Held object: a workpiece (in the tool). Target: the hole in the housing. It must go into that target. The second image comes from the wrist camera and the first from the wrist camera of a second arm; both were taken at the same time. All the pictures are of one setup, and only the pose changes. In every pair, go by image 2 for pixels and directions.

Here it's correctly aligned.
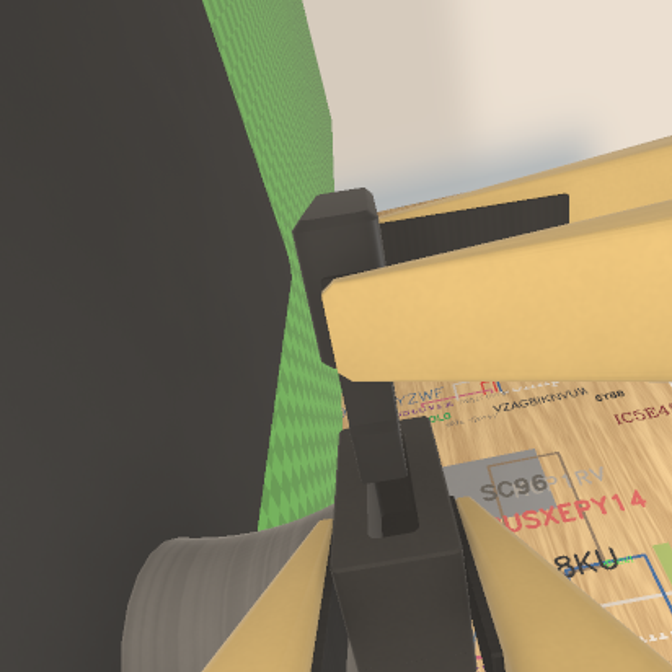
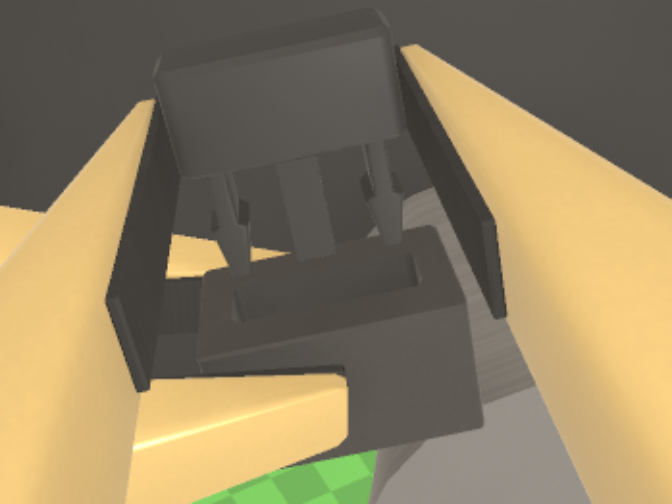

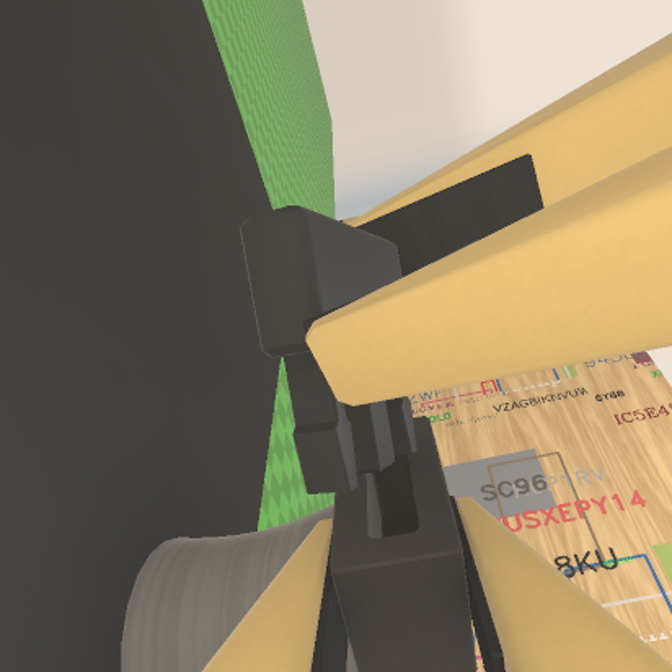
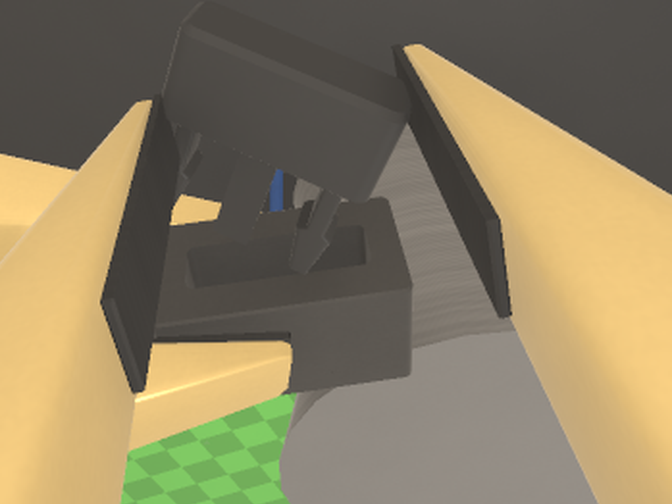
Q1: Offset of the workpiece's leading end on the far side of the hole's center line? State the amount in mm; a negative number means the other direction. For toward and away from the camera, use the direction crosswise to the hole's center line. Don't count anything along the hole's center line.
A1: 2.9
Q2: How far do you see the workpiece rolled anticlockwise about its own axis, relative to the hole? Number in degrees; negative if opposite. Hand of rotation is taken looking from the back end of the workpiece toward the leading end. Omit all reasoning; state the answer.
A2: -22
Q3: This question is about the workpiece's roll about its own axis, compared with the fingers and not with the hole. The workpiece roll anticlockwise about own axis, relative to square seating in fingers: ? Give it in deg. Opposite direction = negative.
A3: -23
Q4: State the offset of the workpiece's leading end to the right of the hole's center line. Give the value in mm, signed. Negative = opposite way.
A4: -5.7

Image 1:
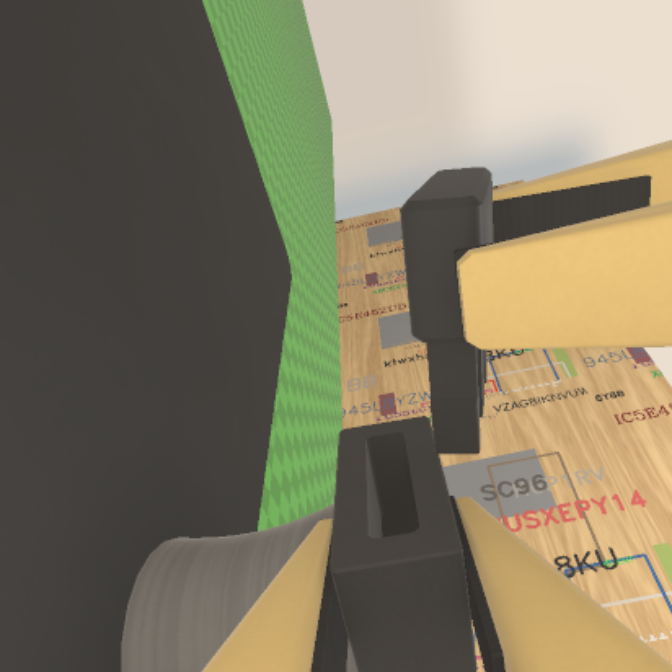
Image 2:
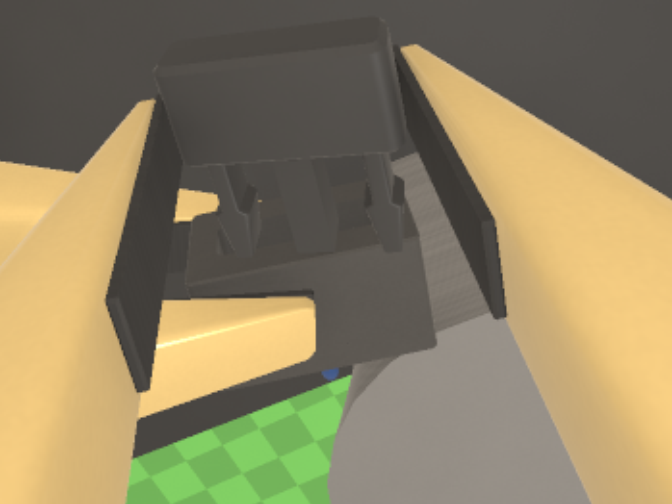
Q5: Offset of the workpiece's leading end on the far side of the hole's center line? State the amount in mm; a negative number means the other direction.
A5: -14.0
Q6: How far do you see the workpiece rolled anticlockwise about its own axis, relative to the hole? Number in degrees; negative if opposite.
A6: -14
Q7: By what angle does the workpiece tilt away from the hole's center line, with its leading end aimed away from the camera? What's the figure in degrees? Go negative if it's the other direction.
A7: 2
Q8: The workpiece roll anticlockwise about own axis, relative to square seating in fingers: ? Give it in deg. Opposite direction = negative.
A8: -14
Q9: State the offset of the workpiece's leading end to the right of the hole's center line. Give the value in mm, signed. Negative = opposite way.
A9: 3.0

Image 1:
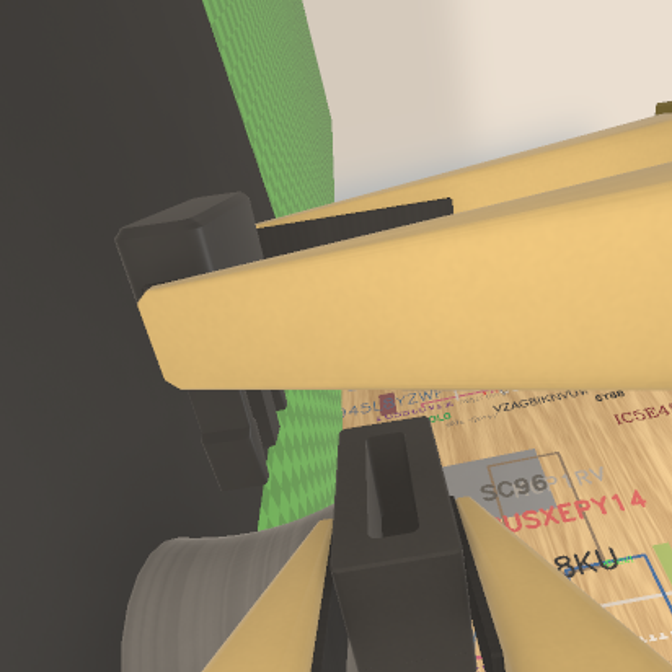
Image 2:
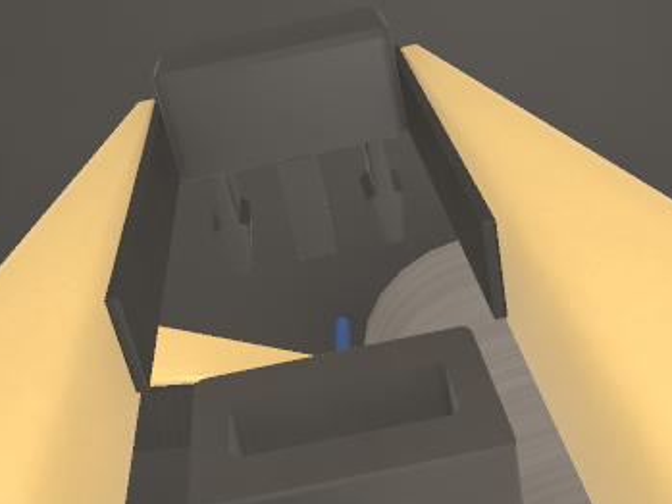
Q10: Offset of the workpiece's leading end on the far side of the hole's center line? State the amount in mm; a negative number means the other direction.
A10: 19.0
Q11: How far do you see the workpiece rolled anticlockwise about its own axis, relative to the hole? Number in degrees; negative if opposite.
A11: 0
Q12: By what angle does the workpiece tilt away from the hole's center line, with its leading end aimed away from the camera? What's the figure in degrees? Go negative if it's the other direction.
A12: 1
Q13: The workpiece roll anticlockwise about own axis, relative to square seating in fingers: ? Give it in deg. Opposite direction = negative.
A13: 0

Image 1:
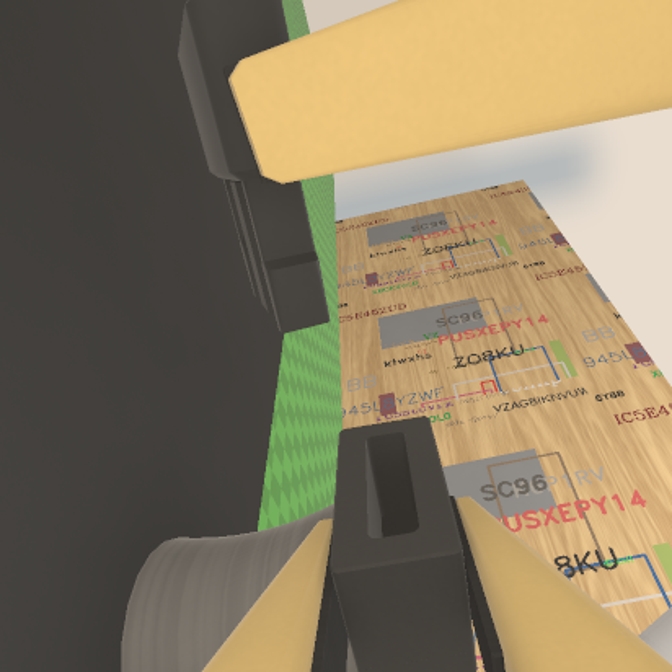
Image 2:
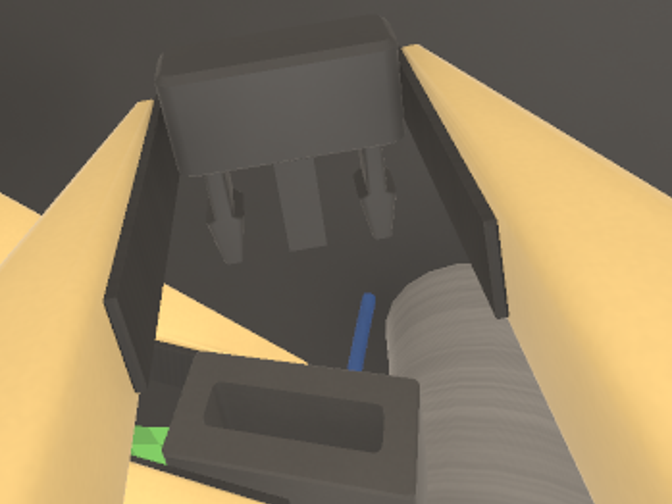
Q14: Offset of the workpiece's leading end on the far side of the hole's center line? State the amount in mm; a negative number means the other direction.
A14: 7.9
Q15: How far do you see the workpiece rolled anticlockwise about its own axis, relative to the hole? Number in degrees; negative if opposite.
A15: 18
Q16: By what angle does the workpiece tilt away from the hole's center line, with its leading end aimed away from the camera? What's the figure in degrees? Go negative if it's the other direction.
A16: 0
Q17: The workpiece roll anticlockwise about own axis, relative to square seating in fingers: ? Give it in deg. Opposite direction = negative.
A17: 0
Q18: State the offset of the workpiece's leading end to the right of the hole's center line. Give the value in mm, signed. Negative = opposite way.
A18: 7.7

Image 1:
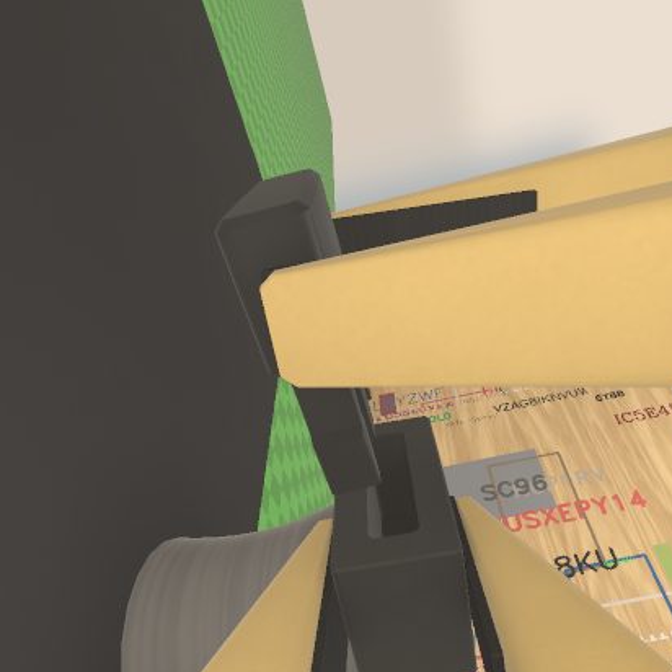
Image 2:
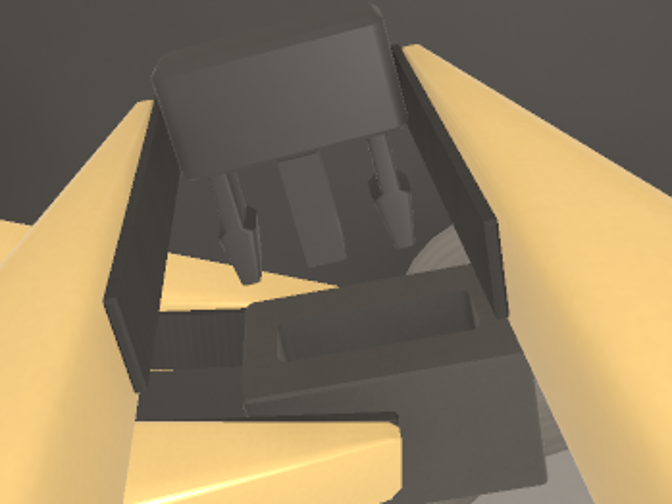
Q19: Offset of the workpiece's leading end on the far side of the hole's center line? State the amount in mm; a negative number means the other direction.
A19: 3.9
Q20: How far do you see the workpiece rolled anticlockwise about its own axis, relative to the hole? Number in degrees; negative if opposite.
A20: 1
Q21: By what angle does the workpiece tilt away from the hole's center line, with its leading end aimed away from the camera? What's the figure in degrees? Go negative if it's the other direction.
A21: -5
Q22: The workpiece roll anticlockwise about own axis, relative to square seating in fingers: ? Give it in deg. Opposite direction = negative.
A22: -2
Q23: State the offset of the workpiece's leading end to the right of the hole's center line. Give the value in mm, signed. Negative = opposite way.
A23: -4.7
